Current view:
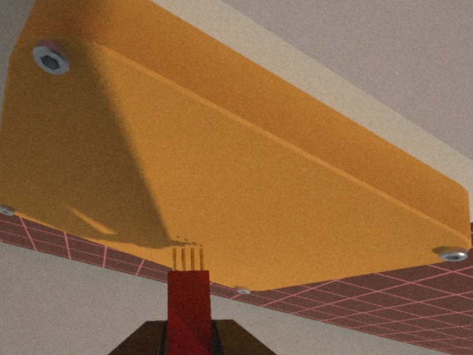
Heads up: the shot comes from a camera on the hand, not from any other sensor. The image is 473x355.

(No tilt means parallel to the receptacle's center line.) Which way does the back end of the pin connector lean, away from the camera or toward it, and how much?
Toward the camera, 5 degrees.
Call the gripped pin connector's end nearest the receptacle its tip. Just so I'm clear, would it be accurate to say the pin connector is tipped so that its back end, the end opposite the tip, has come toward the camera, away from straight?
Yes
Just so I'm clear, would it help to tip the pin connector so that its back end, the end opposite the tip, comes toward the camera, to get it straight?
No
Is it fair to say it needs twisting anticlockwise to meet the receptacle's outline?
No
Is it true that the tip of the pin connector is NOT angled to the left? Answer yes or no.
no
